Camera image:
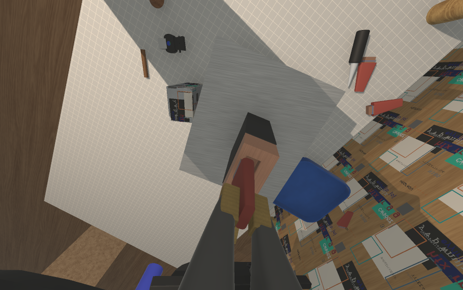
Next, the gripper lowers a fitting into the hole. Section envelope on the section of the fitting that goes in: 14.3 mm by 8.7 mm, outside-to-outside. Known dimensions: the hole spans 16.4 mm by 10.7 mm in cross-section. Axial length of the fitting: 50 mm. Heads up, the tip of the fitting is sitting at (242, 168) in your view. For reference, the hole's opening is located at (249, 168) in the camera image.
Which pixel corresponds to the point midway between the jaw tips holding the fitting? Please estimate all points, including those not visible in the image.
(244, 194)

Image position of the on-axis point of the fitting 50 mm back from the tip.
(245, 217)

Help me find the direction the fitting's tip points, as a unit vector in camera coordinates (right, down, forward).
[0.02, -0.30, 0.95]

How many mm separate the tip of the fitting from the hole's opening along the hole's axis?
1.5 mm

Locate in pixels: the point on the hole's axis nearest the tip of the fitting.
(249, 169)

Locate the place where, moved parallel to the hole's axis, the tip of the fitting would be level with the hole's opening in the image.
(242, 167)

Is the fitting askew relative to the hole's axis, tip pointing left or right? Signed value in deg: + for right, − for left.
-5

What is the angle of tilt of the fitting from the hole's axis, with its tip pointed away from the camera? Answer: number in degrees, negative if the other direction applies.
7

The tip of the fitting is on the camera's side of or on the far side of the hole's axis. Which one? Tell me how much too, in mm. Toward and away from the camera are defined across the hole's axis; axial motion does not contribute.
far side, 0.4 mm

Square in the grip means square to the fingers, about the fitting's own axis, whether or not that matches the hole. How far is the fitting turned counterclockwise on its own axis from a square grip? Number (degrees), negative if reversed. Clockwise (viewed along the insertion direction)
0
